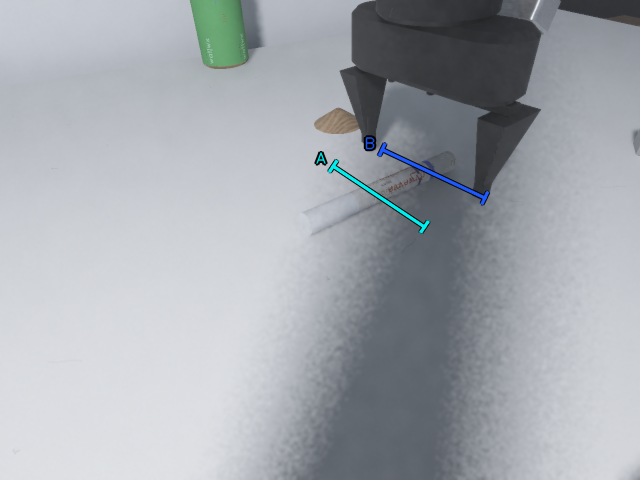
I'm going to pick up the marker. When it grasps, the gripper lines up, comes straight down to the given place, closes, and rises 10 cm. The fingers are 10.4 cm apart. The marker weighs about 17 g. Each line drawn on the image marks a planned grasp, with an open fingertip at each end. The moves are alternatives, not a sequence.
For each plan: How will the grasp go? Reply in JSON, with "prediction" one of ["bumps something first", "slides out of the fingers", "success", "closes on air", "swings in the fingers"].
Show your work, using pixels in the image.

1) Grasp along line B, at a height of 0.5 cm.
Open fingertips: [382, 149] and [484, 197]
Way in: clear.
The fingers overlap it by 1.1 cm from their tips.
Width at the pads: 1.6 cm
Once gripped, the pads press on it head-on.
Weight: about 17 g
Center of mass: [383, 189], 4.9 cm horizontally from the middle of where it's gripped
The pads can hold that.
Answer: {"prediction": "success"}

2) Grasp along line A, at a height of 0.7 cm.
Open fingertips: [333, 166] and [424, 226]
Way in: clear.
The fingers overlap it by 0.9 cm from their tips.
Width at the pads: 1.5 cm
Once gripped, the pads press on it head-on.
Weight: about 17 g
Center of mass: [383, 189], 0.8 cm horizontally from the middle of where it's gripped
The pads can hold that.
Answer: {"prediction": "success"}
